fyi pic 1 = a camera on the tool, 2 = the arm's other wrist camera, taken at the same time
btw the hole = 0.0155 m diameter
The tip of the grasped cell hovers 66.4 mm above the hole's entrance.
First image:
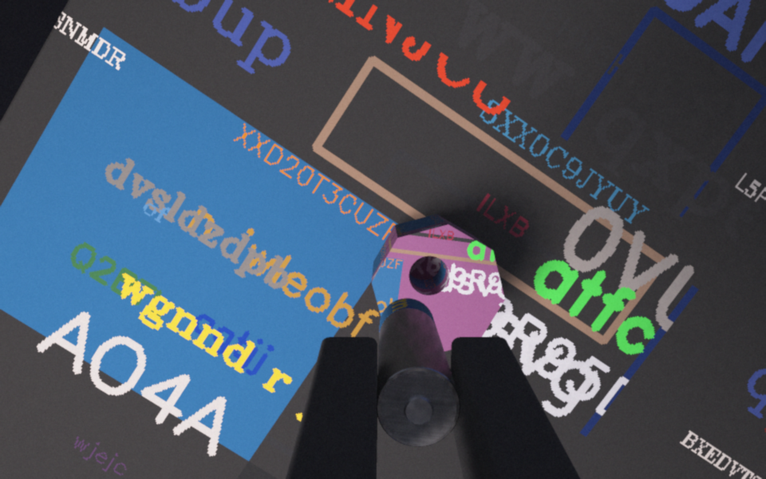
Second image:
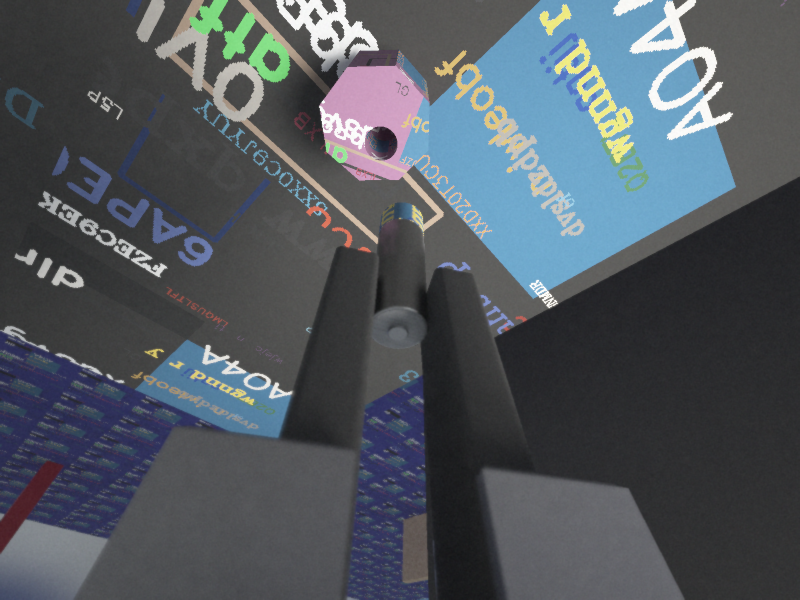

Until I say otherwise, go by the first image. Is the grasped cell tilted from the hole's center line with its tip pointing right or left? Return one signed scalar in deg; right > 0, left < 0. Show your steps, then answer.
Tip at x=406, y=324
50 mm back along its center line: x=418, y=408
If it were straight, that would be at x=420, y=411
The difference has a component of 1.8 px left
At about 5.92 px/mm, that's 1.8 / 5.92 = 0.3 mm
Its back end leans asin(0.3 / 50) = 0° that way
Final answer: 0
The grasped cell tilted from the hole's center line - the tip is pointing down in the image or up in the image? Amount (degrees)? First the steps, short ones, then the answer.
Tip at x=406, y=324
50 mm back along its center line: x=418, y=408
If it were straight, that would be at x=420, y=411
The difference has a component of 2.8 px up in the image
At about 5.61 px/mm, that's 2.8 / 5.61 = 0.5 mm
Its back end leans asin(0.5 / 50) = 1° that way, so its tip points down in the image
Final answer: down, 1°
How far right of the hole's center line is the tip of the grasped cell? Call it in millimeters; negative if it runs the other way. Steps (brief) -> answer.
Tip at x=406, y=324, hole at x=429, y=275
Gap along the axis ≈ 66.4 mm
Pushed straight in, it lands at x=398, y=274
Its miss has a component of 30.1 px left
Scale that way ≈ 2.59 px/mm
Offset = 30.1 / 2.59 = 11.6 mm
Final answer: -11.6
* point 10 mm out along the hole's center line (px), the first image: x=431, y=281
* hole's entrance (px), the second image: x=381, y=143
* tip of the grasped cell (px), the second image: x=401, y=221
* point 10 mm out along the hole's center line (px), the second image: x=379, y=151
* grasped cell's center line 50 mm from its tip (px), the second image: x=398, y=329
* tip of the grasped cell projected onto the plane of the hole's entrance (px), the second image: x=404, y=151
